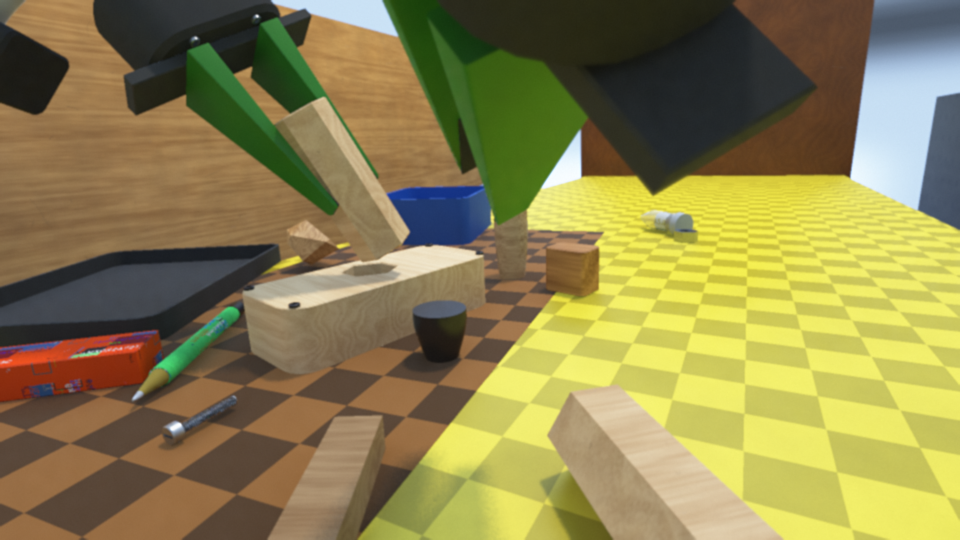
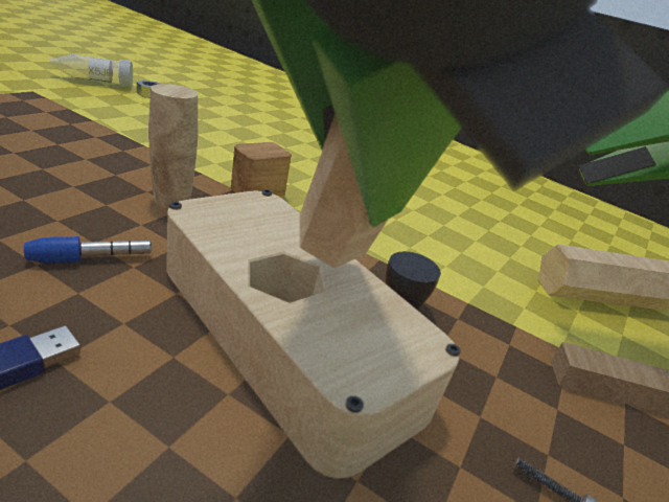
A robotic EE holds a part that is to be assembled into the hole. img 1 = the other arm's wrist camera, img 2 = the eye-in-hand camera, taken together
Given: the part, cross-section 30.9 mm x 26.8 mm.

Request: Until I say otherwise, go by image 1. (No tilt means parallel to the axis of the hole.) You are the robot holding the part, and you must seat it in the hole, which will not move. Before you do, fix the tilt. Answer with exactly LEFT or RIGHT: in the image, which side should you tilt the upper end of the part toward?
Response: RIGHT

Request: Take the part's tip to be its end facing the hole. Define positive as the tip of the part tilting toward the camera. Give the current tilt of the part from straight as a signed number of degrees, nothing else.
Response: -4

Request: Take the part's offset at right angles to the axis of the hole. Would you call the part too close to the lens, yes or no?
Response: Yes

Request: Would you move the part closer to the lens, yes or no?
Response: No

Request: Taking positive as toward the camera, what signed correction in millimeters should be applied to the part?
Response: -15.9 mm

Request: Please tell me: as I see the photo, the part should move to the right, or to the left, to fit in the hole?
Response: To the left
